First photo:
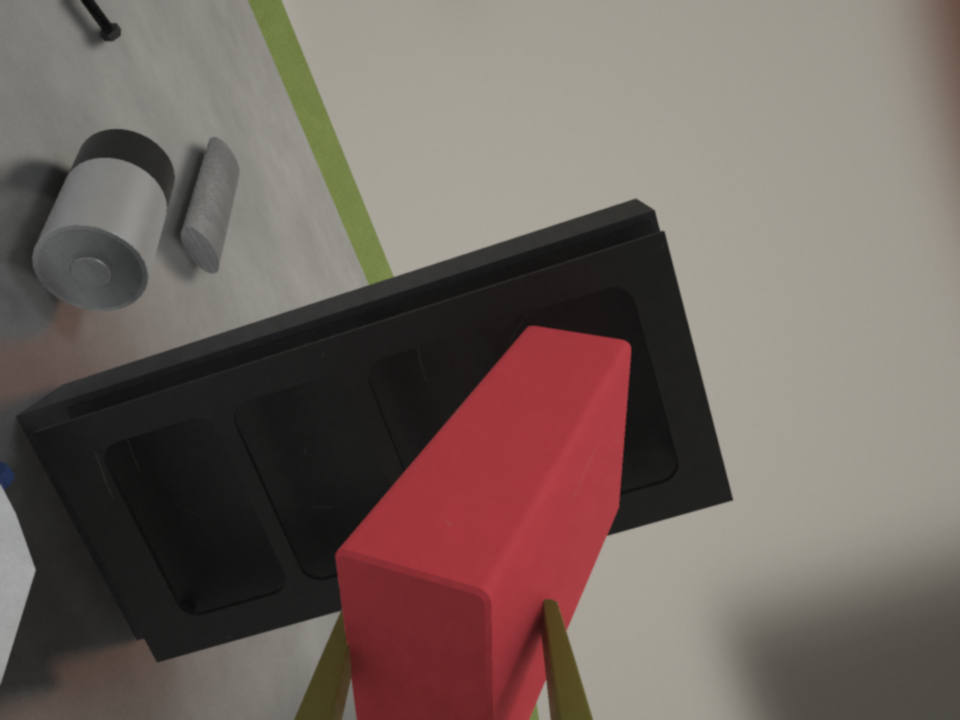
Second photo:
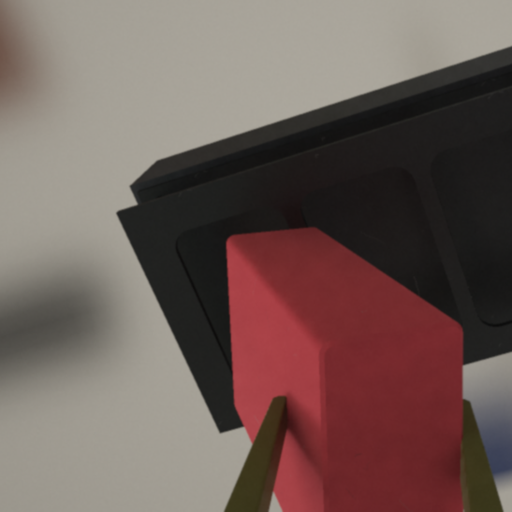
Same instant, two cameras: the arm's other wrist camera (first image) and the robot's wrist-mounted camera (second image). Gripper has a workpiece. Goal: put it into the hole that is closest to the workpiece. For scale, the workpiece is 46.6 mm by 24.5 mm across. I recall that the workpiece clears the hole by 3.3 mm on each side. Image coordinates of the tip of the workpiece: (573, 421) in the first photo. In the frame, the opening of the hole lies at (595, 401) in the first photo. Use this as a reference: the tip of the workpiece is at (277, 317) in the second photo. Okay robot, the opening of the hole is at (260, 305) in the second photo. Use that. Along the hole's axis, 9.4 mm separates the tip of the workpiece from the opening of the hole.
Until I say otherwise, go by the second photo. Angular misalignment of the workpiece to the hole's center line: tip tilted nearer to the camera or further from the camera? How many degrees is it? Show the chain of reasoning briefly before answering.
Tip at (277, 317)
50 mm back along its center line: (335, 392)
If it were straight, that would be at (238, 440)
The difference has a component of 60.5 px nearer to the camera
At about 4.28 px/mm, that's 60.5 / 4.28 = 14.1 mm
Its tail end leans asin(14.1 / 50) = 16° that way, so its tip points further from the camera
So: 16 degrees further
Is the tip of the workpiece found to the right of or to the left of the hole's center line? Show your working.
Tip at (277, 317), hole at (260, 305)
Gap along the axis ≈ 9.4 mm
Pushed straight in, it lands at (282, 300)
Its miss has a component of 19.9 px to the right
Scale that way ≈ 3.67 px/mm
Offset = 19.9 / 3.67 = 5.4 mm
So: Right
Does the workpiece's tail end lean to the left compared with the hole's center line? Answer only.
No
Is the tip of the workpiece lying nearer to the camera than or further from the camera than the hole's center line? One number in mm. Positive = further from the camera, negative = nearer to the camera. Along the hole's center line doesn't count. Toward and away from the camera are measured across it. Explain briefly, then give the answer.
The second photo: tip at (277, 317), hole at (260, 305)
The first photo: tip at (573, 421), hole at (595, 401)
Let g be the gap along the axis, d the offset away from the second photo's camera, and s the offset to the right in the second photo
s ≈ 5.4 mm
In the second photo it looks 1.6 mm out along the axis: 0.49 g + 0.87 d - 0.02 s = 1.6
In the first photo it looks 2.5 mm out along the axis: 0.38 g - 0.69 d - 0.62 s = 2.5
Solving: g = 9.4 mm, d = -3.3 mm
So: -3.3
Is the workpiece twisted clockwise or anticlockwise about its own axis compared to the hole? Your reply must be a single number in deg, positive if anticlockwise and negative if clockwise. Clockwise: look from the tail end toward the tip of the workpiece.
-19
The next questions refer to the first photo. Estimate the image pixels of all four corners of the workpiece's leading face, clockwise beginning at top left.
(528, 326), (629, 342), (616, 509), (526, 488)
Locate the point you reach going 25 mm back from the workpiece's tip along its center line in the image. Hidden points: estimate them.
(539, 479)
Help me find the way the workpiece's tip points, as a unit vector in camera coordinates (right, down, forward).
[0.39, -0.43, 0.81]
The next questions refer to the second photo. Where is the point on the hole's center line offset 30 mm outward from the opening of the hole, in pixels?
(237, 364)
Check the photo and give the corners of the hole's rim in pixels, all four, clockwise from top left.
(169, 235), (278, 201), (345, 370), (243, 399)
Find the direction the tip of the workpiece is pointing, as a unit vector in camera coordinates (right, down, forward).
[-0.38, -0.13, 0.92]
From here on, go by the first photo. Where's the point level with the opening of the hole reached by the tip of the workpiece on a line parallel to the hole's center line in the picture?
(569, 406)
